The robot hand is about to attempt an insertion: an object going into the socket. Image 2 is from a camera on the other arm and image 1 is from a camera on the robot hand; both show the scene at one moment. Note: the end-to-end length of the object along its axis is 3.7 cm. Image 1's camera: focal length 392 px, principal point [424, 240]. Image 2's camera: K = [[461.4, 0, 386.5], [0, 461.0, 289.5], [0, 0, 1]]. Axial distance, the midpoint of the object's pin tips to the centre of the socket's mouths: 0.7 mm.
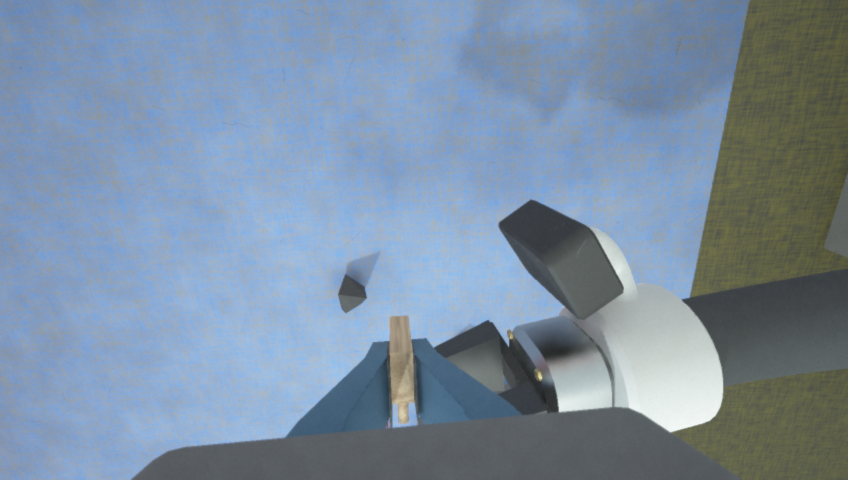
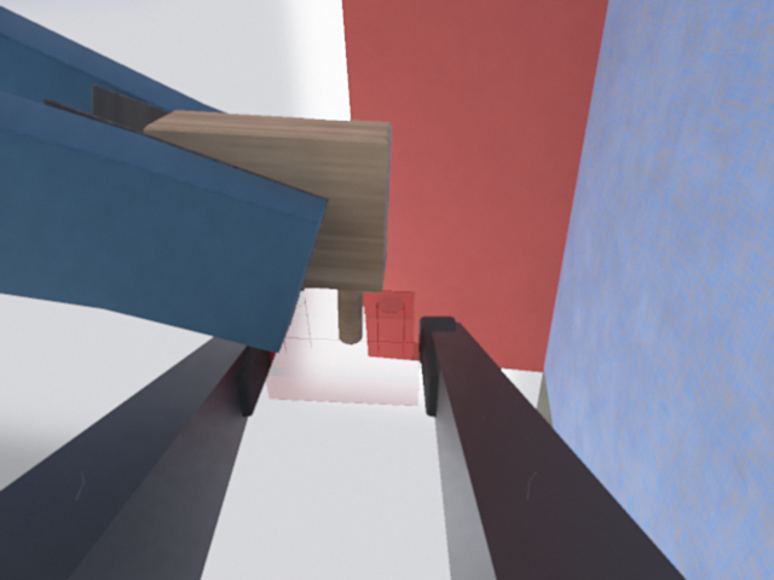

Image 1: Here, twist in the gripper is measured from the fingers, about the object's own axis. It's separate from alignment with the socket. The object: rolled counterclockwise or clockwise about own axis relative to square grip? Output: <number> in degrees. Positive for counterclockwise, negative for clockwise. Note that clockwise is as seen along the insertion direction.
0
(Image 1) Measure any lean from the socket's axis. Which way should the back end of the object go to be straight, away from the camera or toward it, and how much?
Toward the camera, 3 degrees.
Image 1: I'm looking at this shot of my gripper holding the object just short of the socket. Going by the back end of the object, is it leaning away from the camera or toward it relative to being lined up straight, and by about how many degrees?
Away from the camera, 3°
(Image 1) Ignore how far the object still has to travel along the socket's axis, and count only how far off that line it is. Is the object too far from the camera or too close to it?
Too close to the camera, by 7 mm.
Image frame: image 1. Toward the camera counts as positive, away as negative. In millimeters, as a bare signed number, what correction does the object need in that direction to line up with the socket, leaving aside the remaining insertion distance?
-7
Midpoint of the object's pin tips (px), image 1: [402, 405]
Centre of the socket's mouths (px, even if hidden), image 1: [376, 398]
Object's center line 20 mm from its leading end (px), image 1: [401, 367]
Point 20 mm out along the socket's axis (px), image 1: [373, 363]
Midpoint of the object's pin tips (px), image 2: [294, 335]
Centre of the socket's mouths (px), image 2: [340, 301]
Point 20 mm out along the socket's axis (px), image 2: [333, 209]
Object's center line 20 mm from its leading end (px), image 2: [285, 237]
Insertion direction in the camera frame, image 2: [0.01, 0.83, 0.55]
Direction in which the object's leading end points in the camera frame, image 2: [-0.04, 0.83, 0.56]
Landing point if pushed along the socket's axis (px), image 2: [295, 338]
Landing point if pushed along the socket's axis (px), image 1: [402, 406]
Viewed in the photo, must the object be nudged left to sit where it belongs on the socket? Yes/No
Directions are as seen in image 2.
No
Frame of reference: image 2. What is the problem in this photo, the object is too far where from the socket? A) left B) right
A
